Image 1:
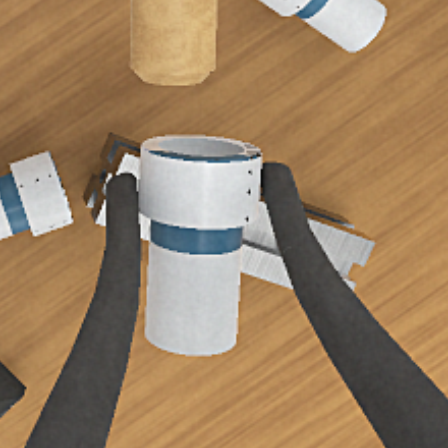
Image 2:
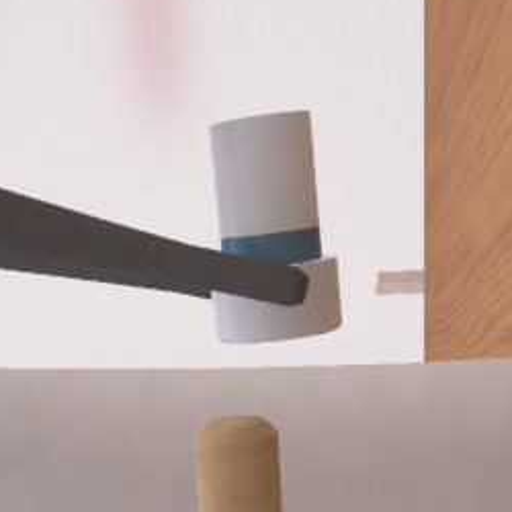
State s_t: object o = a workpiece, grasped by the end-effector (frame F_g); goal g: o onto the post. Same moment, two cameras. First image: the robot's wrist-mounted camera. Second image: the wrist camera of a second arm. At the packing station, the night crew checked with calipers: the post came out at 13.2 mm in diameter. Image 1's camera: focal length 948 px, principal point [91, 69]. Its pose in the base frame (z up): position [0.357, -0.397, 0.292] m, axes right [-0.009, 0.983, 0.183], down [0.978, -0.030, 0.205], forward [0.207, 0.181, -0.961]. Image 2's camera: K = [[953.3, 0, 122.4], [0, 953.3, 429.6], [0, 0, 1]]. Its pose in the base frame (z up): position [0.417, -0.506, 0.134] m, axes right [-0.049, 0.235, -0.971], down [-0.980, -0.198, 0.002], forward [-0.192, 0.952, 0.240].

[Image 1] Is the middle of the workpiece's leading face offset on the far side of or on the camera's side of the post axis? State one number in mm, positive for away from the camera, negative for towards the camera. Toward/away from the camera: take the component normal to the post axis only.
8.7
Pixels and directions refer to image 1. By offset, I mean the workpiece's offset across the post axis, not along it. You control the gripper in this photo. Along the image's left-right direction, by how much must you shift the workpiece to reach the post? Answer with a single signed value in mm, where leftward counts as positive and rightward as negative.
+4.8 mm
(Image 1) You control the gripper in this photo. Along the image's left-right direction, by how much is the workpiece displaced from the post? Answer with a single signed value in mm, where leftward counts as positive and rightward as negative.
-4.8 mm
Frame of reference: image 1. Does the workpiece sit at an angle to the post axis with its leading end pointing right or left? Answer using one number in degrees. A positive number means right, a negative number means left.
2
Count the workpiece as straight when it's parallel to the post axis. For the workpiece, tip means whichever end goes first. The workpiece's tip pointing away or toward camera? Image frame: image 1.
away
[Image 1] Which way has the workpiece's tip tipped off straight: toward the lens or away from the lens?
Away from the lens, by 3°.
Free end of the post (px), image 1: [172, 79]
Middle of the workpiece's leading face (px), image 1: [201, 146]
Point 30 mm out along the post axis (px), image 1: [168, 262]
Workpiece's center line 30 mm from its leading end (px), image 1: [191, 319]
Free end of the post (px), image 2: [235, 420]
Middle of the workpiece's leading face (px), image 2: [278, 332]
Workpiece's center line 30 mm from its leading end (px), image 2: [260, 139]
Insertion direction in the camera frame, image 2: [0.08, 0.98, 0.18]
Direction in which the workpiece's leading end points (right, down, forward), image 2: [0.13, 0.97, 0.22]
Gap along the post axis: 12.9 mm
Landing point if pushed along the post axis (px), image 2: [282, 411]
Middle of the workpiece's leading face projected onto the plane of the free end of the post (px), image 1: [202, 70]
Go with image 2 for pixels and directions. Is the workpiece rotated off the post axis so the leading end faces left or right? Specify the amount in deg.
Right, 2°
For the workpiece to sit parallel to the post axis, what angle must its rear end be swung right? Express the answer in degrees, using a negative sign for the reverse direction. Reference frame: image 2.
2
